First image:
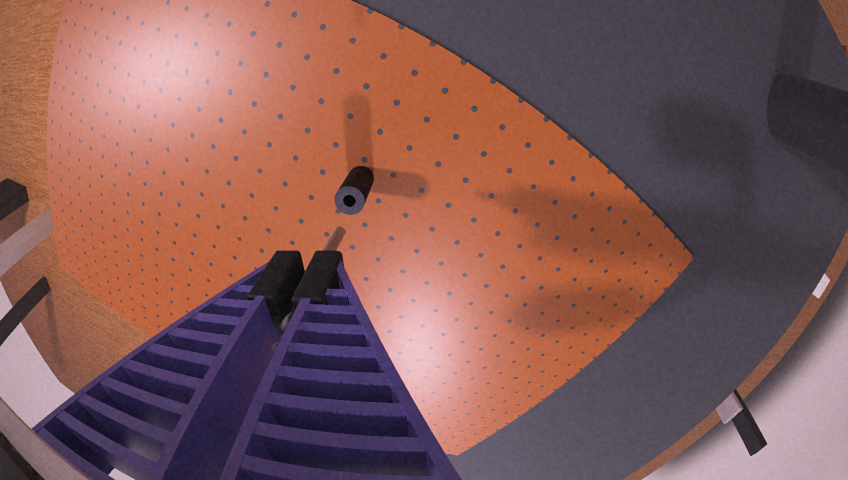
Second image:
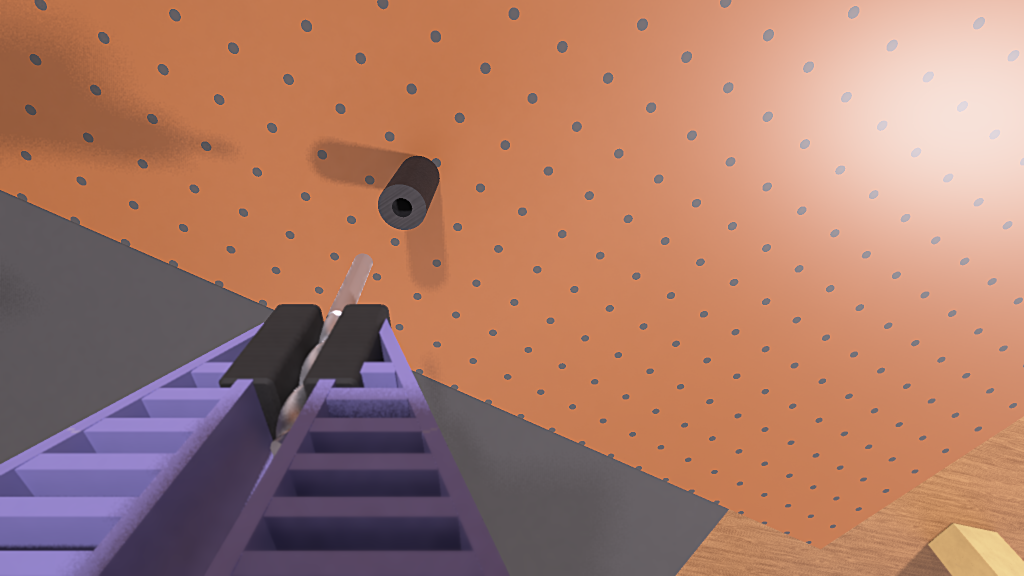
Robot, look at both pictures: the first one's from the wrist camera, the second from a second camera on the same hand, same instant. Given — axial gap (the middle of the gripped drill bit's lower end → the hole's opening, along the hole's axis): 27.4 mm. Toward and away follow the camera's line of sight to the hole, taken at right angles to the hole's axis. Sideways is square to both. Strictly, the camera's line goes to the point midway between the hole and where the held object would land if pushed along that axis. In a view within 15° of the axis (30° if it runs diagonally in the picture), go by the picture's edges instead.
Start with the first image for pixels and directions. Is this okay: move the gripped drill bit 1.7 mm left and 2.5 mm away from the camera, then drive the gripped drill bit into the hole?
Not yet. Swing the gripped drill bit's rear end 3° right, pivoting on its leading end. Then make that move, and guide it straight in.
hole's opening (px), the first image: [349, 200]
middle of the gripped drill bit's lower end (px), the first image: [340, 231]
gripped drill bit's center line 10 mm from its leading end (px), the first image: [331, 247]
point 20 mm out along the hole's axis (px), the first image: [337, 224]
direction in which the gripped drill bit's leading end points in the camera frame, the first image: [0.06, -0.50, 0.86]
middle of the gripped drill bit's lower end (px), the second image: [363, 260]
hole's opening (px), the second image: [402, 207]
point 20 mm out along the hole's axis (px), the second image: [384, 240]
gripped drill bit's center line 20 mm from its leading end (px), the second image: [340, 313]
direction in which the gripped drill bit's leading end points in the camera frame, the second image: [-0.06, -0.50, 0.86]
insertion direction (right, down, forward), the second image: [0.00, -0.50, 0.87]
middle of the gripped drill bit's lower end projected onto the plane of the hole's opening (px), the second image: [392, 212]
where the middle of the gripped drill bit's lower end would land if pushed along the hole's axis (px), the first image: [355, 197]
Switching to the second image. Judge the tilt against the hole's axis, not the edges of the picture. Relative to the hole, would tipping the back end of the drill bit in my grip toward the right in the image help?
No
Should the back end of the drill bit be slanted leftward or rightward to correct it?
It should be slanted leftward.
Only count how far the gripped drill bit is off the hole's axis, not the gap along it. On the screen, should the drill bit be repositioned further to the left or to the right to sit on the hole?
It should be repositioned further to the right.
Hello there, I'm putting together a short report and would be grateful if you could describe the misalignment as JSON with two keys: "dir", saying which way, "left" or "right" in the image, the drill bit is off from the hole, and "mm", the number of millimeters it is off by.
{"dir": "left", "mm": 1.6}
